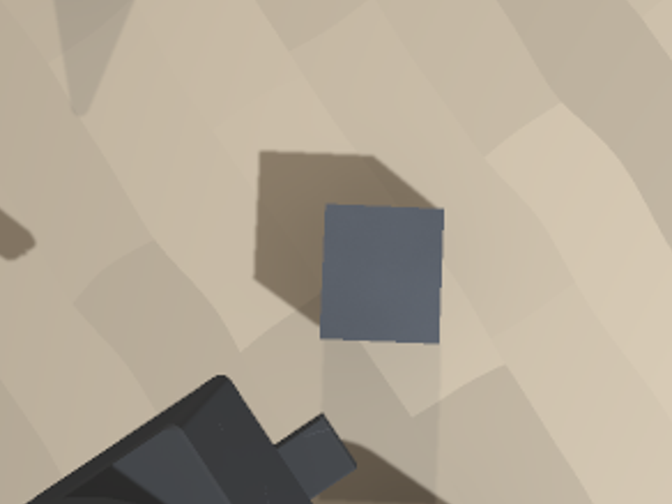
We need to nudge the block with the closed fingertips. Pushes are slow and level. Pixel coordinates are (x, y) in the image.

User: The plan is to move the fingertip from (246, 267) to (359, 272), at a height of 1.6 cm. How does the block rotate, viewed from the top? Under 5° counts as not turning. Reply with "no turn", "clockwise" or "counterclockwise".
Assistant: no turn

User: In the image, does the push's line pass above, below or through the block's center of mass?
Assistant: Through it

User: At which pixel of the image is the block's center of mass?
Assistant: (381, 271)

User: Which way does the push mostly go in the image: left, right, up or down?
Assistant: right
